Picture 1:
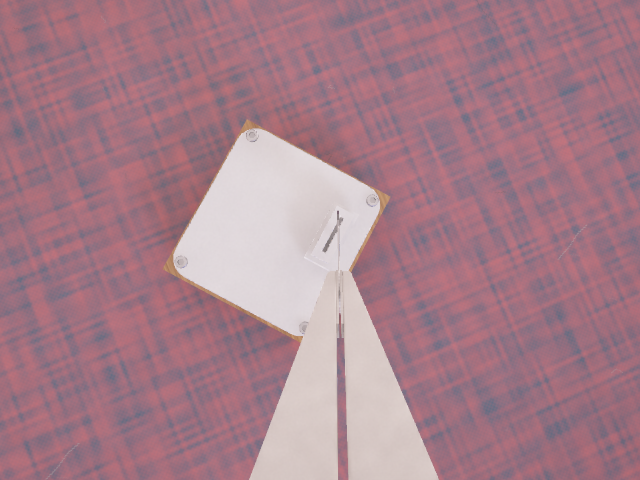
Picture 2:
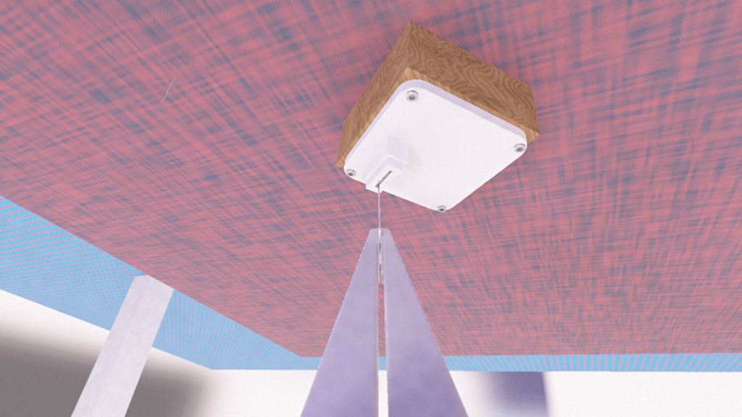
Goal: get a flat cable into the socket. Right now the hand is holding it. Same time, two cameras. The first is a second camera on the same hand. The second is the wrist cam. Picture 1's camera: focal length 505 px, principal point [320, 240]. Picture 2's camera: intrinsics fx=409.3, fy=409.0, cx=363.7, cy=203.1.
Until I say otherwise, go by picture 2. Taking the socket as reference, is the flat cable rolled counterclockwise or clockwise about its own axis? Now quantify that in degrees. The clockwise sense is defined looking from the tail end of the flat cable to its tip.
Counterclockwise, 31°
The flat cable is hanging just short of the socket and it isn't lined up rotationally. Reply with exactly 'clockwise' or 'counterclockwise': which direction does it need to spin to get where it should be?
clockwise
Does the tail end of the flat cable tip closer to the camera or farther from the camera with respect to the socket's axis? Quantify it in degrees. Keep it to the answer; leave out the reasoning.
Closer, 30°
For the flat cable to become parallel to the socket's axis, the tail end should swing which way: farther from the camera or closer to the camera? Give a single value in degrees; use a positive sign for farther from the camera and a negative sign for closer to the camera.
30
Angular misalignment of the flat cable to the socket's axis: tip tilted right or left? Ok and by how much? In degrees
Left, 3°
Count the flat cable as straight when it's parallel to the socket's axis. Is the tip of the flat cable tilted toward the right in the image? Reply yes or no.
no
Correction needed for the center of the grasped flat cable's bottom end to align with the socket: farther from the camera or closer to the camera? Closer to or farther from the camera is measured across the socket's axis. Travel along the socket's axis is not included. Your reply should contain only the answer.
Closer
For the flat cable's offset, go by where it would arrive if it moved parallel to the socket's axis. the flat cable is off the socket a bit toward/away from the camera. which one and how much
away, 2 mm
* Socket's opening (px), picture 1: [332, 234]
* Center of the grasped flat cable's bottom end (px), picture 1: [338, 228]
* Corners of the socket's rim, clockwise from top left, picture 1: [340, 216], [343, 218], [325, 252], [322, 250]
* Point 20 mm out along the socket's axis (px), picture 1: [337, 230]
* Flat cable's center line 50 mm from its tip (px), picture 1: [339, 291]
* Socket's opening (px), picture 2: [383, 179]
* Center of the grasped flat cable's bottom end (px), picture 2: [379, 194]
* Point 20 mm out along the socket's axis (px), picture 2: [380, 211]
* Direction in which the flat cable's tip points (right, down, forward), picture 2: [0.02, -0.43, 0.90]
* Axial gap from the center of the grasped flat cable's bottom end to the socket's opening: 9 mm
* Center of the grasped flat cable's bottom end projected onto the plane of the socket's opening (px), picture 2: [380, 181]
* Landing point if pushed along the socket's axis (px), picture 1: [336, 230]
